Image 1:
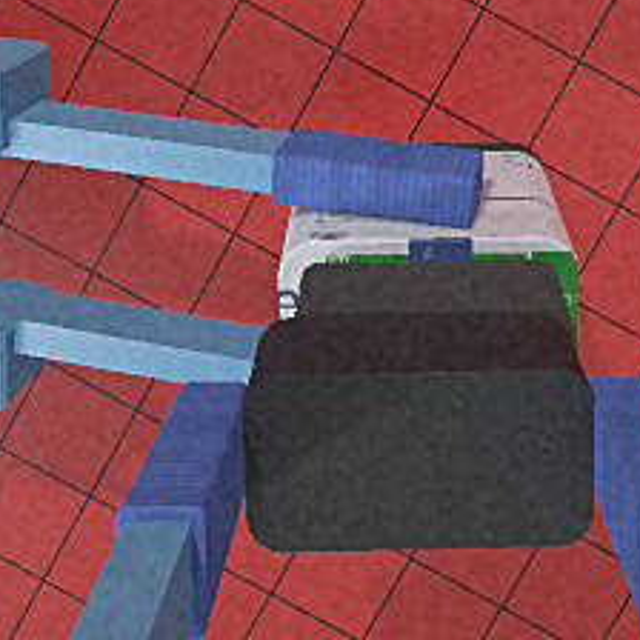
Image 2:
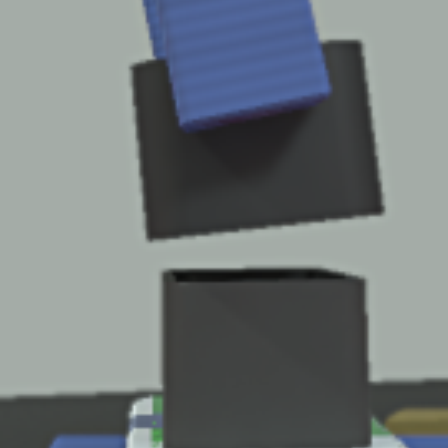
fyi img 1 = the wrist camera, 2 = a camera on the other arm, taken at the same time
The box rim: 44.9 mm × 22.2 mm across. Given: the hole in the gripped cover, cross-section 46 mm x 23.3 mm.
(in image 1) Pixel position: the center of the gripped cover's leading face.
(415, 394)
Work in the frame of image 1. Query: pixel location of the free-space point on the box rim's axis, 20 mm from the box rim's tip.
(439, 454)
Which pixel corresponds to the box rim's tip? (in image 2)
(252, 273)
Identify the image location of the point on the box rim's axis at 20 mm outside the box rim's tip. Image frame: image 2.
(249, 111)
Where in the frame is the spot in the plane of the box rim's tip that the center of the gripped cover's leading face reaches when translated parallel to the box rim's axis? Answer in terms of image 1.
(414, 374)
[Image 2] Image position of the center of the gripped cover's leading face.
(253, 229)
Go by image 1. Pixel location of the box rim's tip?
(433, 374)
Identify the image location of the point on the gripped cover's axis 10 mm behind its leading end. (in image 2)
(244, 147)
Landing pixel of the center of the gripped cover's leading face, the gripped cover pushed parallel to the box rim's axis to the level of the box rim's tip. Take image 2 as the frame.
(254, 274)
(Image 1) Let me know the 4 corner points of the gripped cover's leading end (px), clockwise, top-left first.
(256, 317), (570, 310), (571, 469), (261, 476)
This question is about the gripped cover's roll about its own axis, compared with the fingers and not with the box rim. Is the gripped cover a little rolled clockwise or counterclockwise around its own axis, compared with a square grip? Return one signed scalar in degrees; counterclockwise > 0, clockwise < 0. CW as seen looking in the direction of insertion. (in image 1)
0.1
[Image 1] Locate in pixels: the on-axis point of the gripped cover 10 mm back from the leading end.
(417, 428)
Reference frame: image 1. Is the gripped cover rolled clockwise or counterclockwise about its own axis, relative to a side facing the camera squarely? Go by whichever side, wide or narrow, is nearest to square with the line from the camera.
Clockwise
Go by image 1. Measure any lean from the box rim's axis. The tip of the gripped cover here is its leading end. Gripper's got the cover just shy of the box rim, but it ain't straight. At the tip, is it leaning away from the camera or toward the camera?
Away
